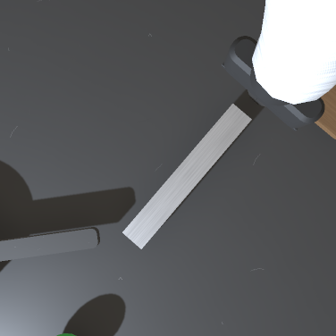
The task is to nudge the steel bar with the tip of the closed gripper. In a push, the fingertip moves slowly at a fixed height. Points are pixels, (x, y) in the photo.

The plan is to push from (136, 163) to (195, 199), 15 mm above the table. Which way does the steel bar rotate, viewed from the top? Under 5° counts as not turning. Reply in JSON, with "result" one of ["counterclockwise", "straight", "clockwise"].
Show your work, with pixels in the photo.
In the photo, it goes mostly right.
The center of mass is at (187, 175).
The push's line passes below the center of mass.
Pushing right, below the center of mass, turns it counterclockwise.
Answer: {"result": "counterclockwise"}
